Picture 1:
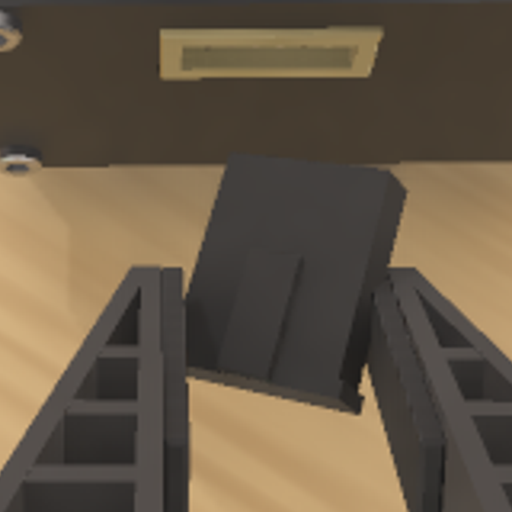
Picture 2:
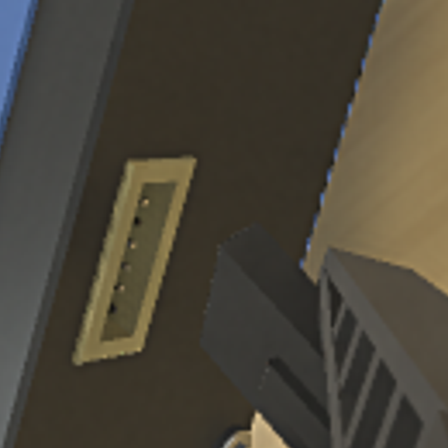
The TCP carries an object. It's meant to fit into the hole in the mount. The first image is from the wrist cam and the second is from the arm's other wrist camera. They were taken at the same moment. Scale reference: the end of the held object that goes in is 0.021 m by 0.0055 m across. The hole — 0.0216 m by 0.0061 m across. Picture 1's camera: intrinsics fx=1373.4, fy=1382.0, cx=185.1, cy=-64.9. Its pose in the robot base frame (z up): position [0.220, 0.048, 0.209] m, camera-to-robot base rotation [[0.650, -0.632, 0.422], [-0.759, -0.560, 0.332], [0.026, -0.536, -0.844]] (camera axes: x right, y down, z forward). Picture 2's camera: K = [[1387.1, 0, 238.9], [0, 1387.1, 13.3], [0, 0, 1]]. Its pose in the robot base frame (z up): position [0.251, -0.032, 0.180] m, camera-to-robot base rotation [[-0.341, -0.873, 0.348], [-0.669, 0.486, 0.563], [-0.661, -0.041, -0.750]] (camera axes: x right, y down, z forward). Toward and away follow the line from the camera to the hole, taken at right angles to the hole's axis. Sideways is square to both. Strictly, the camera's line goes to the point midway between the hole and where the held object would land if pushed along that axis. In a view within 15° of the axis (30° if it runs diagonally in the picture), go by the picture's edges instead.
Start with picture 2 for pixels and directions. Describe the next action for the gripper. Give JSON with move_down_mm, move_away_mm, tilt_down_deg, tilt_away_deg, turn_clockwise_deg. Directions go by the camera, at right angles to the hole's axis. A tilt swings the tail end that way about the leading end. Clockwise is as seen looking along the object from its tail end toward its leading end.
{"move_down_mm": 3.6, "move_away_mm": 3.5, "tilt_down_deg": -14, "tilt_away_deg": -14, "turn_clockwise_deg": 30}
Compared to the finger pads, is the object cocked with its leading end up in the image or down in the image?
Up
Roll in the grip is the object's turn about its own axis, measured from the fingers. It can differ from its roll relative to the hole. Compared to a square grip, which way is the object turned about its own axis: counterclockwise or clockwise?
Counterclockwise
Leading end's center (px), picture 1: [317, 169]
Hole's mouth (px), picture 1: [268, 58]
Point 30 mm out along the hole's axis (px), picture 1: [283, 298]
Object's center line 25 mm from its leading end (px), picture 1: [258, 381]
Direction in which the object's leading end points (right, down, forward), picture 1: [0.30, -0.85, 0.44]
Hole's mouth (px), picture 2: [138, 261]
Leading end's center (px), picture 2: [225, 283]
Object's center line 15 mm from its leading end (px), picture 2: [310, 378]
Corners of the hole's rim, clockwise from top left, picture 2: [143, 183], [177, 180], [133, 336], [98, 342]
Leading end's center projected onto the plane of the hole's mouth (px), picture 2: [139, 227]
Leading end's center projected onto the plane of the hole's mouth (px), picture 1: [307, 52]
